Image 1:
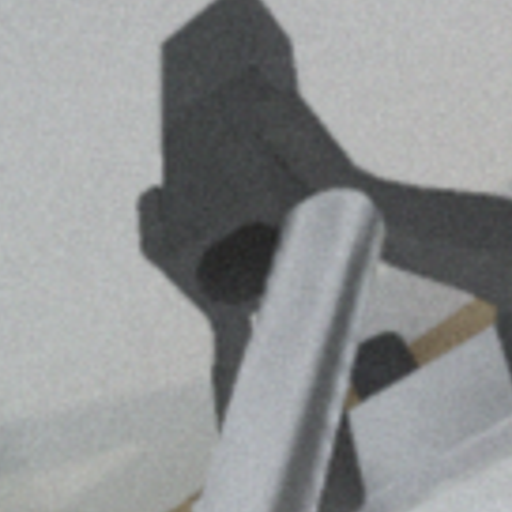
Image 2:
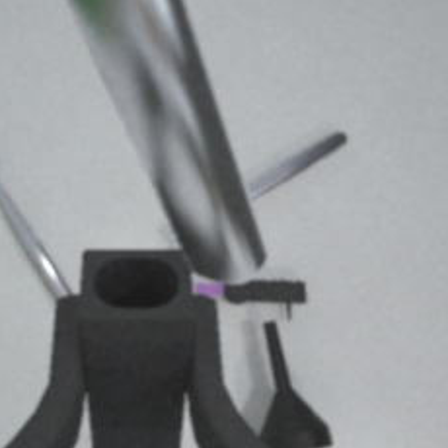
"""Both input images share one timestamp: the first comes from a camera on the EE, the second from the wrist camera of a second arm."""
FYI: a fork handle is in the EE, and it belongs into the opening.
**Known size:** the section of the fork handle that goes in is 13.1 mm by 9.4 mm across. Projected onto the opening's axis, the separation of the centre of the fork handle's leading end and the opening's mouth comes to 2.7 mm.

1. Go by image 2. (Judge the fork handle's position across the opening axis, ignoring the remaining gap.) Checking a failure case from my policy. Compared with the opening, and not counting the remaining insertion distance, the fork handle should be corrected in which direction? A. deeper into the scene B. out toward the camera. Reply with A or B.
B
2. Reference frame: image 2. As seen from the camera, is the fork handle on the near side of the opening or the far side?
far
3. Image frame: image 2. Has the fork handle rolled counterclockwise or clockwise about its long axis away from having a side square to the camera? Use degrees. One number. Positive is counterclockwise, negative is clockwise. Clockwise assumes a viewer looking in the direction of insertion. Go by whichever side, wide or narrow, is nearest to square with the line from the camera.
-31
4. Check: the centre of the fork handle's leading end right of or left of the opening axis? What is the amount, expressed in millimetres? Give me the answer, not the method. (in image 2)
Right, 15.4 mm
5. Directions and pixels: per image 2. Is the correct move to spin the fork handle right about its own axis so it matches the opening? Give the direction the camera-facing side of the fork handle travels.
Yes
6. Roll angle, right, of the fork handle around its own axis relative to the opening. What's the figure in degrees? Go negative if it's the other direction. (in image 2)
-20
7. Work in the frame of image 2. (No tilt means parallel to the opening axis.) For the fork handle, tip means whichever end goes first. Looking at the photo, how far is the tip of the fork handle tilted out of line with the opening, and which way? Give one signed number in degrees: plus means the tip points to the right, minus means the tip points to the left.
20°
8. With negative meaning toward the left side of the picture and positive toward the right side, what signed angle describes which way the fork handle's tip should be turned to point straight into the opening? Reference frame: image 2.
-20°
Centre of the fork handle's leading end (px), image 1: [340, 207]
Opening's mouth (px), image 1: [244, 264]
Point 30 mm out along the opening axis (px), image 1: [256, 403]
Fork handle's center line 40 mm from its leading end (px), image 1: [273, 447]
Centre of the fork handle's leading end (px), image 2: [232, 269]
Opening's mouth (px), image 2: [136, 282]
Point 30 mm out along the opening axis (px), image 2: [136, 140]
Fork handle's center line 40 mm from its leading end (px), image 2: [153, 71]
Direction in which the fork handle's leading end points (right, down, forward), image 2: [0.34, 0.66, 0.67]
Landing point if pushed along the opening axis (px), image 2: [231, 280]
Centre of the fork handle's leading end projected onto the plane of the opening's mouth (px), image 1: [338, 196]
